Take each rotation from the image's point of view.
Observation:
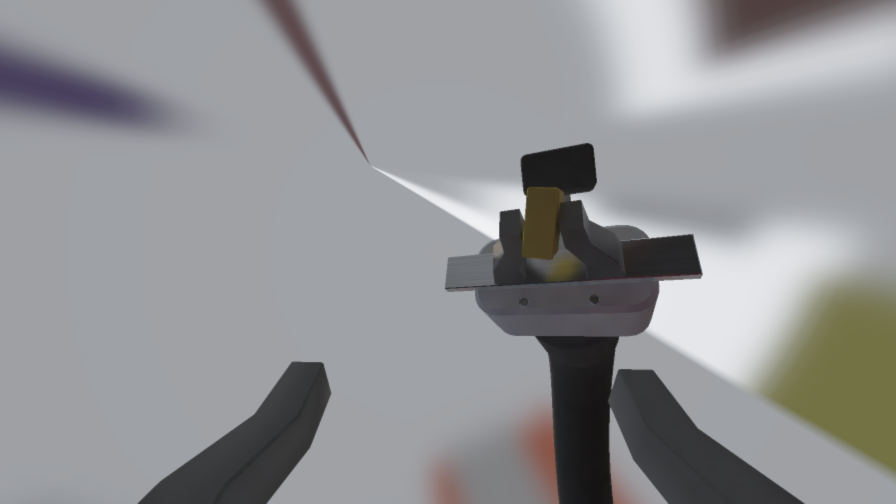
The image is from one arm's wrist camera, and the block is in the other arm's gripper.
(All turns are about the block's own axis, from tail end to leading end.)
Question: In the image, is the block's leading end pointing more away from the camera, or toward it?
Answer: Toward
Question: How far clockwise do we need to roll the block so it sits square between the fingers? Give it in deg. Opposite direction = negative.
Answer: -11
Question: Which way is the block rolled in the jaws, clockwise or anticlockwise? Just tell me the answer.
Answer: Clockwise
